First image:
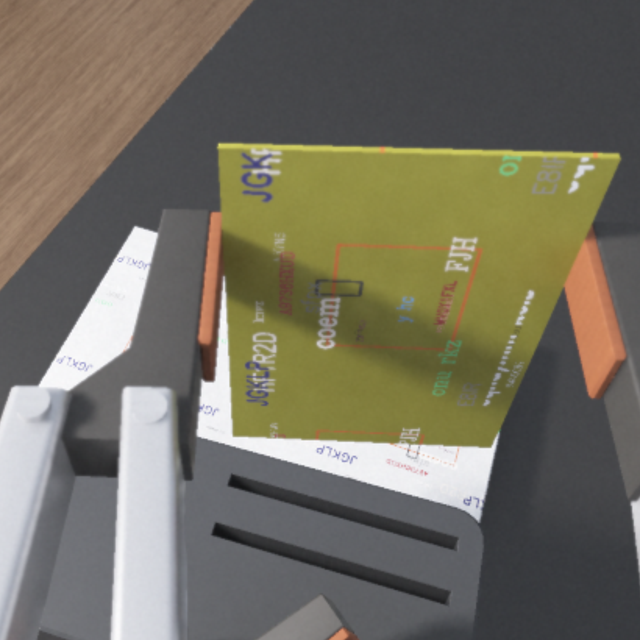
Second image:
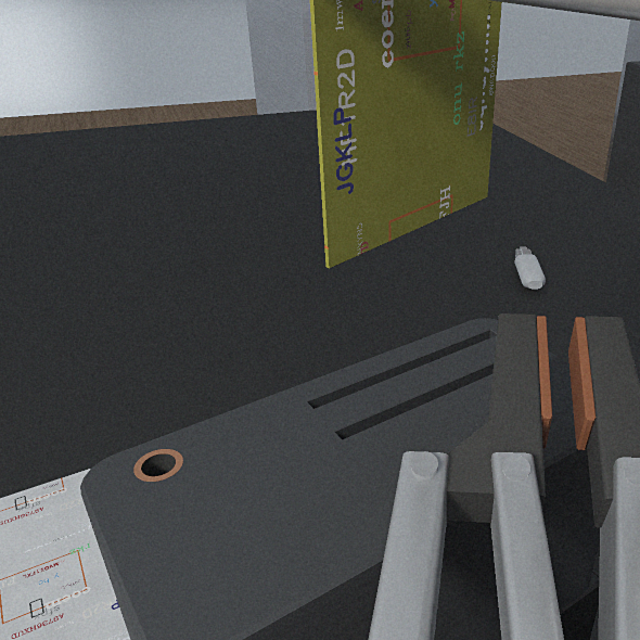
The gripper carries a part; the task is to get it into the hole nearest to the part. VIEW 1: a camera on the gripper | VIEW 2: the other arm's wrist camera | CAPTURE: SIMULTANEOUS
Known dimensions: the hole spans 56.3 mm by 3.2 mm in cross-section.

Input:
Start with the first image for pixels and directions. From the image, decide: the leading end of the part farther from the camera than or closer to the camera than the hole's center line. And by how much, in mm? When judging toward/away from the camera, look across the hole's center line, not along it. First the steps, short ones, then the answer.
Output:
The first image: leading end at [360, 440], hole at [340, 510]
The second image: leading end at [416, 228], hole at [410, 365]
Let g be the gap along the axis, d the offset away from the first image's camera, and s the offset to the right in the first image
s ≈ 1.5 mm
In the first image it looks 14.7 mm out along the axis: 0.39 g + 0.92 d - 0.01 s = 14.7
In the second image it looks 30.9 mm out along the axis: 0.82 g + 0.45 d + 0.35 s = 30.9
Solving: g = 36.8 mm, d = 0.4 mm
=> Farther, 0.4 mm
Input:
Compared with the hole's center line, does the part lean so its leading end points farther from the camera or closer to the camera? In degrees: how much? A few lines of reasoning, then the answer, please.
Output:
If it were straight, the part would be seen about 27° from end-on
It's seen about 27° from end-on
Its upper end leans 27 - 27 = 0°
=> 0°
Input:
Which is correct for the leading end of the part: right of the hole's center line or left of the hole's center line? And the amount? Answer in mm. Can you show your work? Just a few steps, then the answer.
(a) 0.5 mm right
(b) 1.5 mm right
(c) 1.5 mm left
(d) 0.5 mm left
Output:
Leading end at [360, 440], hole at [340, 510]
Gap along the axis ≈ 36.9 mm
Pushed straight in, it lands at [347, 510]
Its miss has a component of 6.1 px right
Scale that way ≈ 4.2 px/mm
Offset = 6.1 / 4.2 = 1.5 mm
=> b
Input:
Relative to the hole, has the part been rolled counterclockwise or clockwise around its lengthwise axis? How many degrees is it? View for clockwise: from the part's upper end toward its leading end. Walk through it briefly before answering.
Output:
Across its leading end, its midline runs from [238, 435] to [484, 446]
Matched to the hole, that would run from [243, 409] to [484, 473]
So it's rolled about 14° counterclockwise
=> Counterclockwise, 14°
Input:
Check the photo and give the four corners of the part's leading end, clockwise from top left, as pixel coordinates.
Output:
[239, 433], [483, 444], [484, 448], [238, 437]
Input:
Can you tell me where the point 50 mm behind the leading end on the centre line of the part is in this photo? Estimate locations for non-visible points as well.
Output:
[387, 303]
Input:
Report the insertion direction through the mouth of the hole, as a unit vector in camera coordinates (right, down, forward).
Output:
[0.02, 0.64, 0.77]
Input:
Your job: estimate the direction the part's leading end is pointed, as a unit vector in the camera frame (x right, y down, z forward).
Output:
[0.02, 0.64, 0.77]
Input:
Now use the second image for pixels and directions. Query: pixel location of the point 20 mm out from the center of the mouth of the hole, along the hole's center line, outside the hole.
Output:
[411, 296]
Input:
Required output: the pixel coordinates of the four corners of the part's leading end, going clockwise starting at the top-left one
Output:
[331, 265], [481, 198], [484, 199], [334, 266]
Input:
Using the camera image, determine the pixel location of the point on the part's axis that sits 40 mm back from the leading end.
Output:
[419, 39]
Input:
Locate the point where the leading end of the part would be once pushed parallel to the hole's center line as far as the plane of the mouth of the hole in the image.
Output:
[413, 362]
